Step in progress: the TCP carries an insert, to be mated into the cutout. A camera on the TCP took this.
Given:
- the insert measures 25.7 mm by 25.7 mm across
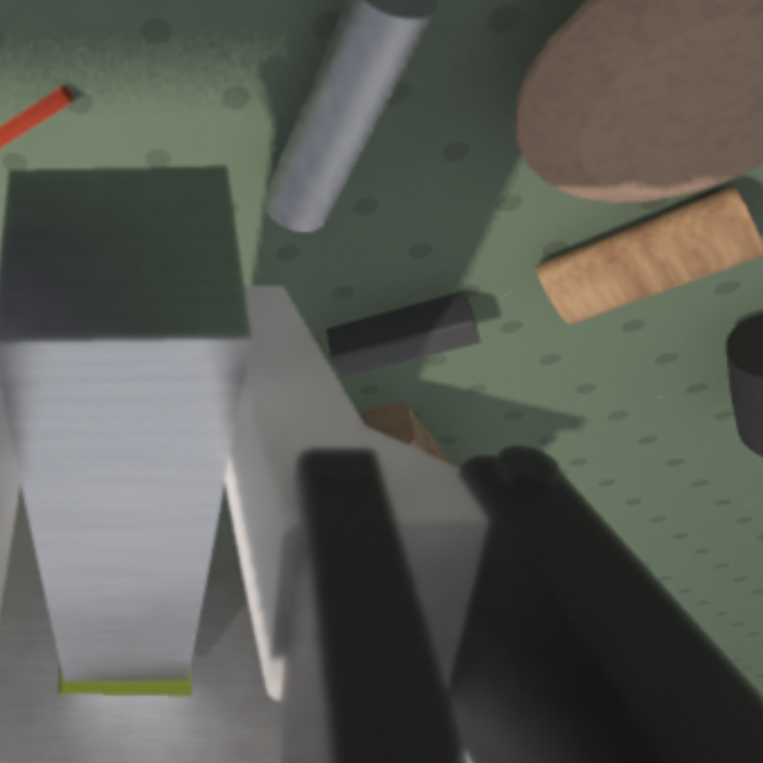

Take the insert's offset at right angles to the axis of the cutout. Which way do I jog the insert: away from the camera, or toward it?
toward
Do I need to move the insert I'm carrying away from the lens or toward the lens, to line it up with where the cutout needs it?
I need to move it toward the lens.
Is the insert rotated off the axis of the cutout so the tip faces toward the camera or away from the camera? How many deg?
1.2° toward
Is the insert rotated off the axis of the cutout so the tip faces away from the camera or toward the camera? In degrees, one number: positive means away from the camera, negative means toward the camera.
-1.2
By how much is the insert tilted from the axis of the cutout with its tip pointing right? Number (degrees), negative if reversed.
-3.9
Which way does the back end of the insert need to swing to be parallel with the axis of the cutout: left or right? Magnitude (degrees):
3.9° left
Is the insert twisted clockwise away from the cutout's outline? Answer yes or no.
No
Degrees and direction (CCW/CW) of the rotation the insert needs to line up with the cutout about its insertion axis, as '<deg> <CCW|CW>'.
2.1 CW
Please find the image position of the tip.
(124, 619)
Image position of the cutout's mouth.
(125, 626)
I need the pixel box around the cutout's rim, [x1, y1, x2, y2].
[57, 563, 192, 696]
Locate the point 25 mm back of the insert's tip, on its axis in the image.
(124, 574)
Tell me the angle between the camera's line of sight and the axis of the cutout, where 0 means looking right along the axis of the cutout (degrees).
17.1
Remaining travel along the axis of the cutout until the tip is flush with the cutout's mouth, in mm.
2.2 mm
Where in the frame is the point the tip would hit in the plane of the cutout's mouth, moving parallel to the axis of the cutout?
(125, 622)
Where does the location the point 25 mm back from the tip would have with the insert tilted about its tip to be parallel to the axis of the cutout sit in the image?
(116, 578)
